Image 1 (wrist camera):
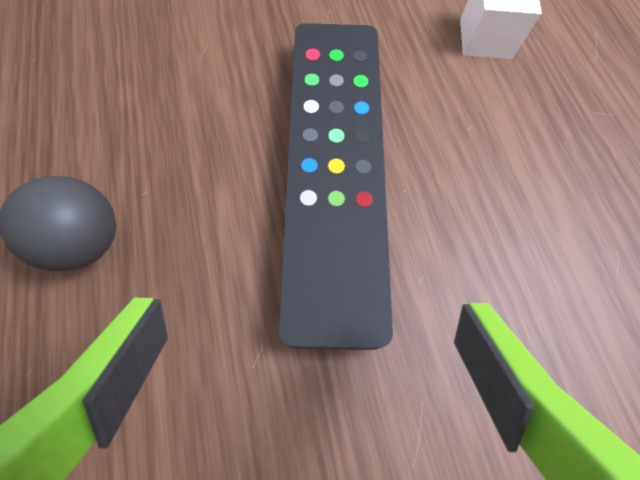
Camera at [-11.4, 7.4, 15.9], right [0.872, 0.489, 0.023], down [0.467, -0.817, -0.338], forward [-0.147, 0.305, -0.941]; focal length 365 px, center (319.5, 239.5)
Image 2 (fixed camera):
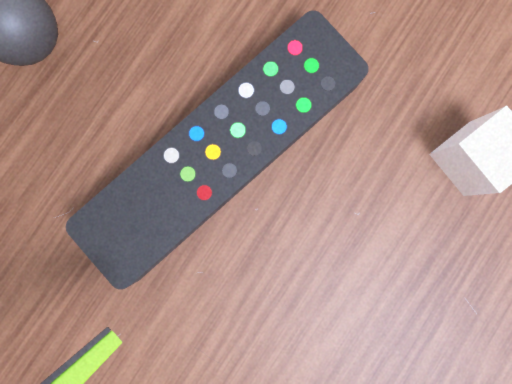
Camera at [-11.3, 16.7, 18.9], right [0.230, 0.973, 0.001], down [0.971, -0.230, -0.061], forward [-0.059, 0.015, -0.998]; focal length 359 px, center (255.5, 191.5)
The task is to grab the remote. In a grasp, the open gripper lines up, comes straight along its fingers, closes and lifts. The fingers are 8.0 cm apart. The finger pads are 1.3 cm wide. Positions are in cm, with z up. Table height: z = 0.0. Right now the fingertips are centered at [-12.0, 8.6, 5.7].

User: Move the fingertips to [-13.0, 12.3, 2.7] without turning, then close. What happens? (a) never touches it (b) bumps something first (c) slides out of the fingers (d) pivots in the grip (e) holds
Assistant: a

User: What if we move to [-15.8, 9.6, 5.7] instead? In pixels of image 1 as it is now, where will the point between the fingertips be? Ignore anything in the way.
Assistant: [220, 225]

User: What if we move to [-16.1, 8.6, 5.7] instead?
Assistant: [190, 251]

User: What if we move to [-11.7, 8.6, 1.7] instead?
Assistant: [319, 339]

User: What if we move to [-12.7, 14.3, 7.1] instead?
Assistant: [390, 126]
